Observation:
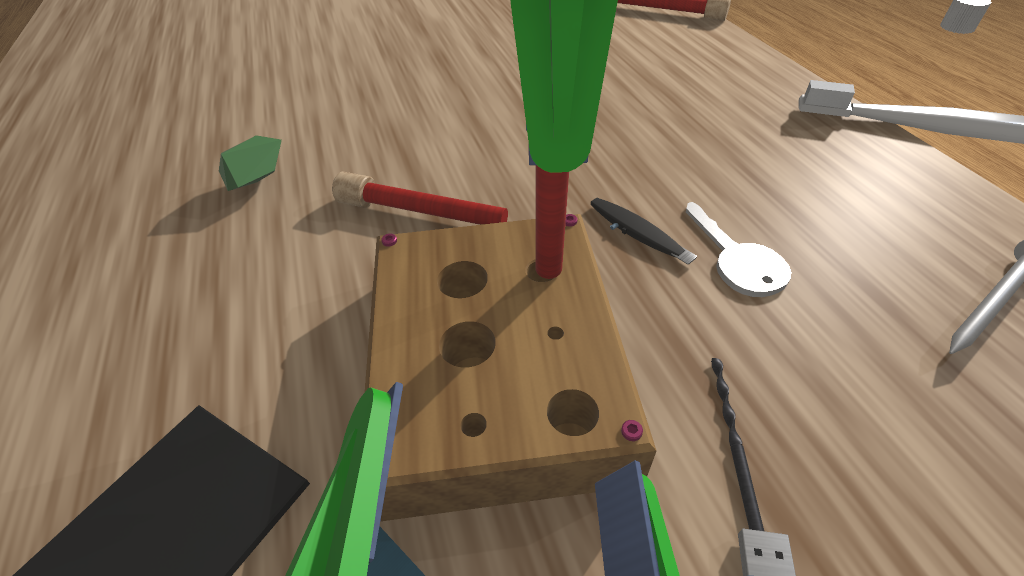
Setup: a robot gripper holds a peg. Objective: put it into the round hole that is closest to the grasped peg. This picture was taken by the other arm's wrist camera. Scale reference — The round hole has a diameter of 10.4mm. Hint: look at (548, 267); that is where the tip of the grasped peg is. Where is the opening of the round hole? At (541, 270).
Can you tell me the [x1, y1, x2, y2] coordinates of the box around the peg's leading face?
[535, 257, 562, 278]
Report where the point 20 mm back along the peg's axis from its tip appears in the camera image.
(550, 230)
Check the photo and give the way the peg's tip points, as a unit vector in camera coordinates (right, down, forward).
[0.04, 0.56, 0.83]
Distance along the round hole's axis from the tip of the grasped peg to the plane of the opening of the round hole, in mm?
2 mm
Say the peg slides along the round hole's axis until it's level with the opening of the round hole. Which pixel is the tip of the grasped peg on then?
(548, 270)
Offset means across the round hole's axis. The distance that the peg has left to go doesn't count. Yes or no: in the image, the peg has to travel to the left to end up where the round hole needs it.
Yes
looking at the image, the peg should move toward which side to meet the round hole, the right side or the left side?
the left side
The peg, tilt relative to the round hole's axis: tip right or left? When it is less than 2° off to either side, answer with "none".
none
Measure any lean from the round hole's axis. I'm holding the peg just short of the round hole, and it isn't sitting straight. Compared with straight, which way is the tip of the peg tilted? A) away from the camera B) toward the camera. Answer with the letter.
A
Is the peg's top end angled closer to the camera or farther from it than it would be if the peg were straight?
It's angled closer to the camera.
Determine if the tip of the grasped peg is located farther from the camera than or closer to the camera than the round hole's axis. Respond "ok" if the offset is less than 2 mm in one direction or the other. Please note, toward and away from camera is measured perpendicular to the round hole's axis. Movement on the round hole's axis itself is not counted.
ok
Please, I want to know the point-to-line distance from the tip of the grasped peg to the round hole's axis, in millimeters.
2
